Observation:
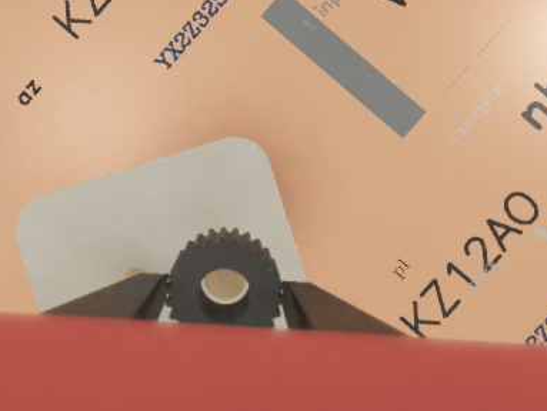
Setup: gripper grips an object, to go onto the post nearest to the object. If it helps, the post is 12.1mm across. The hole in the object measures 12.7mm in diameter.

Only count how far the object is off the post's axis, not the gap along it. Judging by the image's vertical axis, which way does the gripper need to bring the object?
Down

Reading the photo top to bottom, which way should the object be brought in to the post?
Toward the bottom

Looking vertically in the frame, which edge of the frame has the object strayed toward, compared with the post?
The top edge
